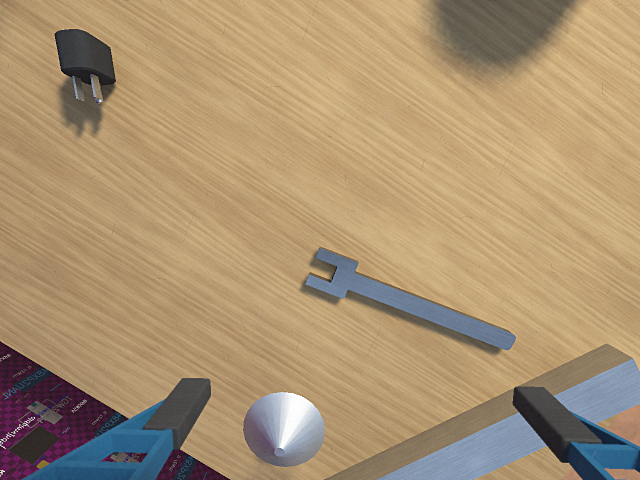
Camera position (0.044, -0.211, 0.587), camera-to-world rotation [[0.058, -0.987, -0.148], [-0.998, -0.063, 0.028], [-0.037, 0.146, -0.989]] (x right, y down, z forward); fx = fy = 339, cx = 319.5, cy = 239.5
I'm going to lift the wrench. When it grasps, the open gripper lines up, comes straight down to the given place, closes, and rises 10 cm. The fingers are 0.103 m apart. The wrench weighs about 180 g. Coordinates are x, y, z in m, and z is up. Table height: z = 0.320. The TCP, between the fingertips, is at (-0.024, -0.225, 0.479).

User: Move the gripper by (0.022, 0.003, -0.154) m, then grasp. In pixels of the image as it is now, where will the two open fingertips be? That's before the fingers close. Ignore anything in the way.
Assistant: (276, 248) and (408, 250)

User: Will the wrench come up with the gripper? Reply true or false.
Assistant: false

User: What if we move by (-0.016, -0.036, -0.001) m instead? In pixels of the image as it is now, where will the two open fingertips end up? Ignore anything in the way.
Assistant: (312, 435) and (610, 445)

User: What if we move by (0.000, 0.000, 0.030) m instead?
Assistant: (170, 453) and (575, 467)

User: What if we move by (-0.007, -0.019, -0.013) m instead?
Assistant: (271, 387) and (542, 394)

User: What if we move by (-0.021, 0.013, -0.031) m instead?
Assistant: (206, 388) and (439, 395)

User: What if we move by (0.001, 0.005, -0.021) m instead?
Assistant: (216, 355) and (472, 361)

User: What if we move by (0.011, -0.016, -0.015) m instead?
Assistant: (267, 341) and (539, 347)

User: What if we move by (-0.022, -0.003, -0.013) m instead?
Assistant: (229, 421) and (494, 429)

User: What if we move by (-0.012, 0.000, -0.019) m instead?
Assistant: (227, 388) and (483, 395)
